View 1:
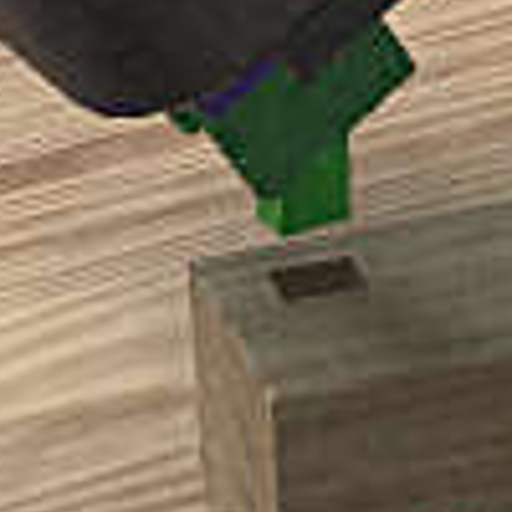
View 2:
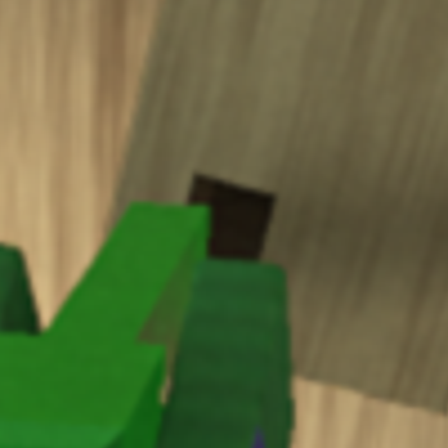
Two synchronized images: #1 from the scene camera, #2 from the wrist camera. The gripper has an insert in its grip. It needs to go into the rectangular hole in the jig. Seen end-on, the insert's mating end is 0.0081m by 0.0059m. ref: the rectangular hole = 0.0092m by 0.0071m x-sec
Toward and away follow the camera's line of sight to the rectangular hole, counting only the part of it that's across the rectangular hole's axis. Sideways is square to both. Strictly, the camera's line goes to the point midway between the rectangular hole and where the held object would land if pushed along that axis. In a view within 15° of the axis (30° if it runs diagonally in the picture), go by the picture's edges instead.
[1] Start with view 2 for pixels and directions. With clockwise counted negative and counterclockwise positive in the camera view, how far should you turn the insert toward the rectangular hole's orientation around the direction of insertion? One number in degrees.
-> -12°
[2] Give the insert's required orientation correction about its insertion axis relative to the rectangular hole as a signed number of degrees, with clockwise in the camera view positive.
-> 12°
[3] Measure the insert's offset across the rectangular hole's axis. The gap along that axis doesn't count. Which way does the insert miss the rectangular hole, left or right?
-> left
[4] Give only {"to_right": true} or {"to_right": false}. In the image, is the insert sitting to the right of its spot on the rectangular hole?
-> {"to_right": false}
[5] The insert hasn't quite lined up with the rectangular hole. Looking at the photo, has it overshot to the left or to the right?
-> It has overshot to the left.
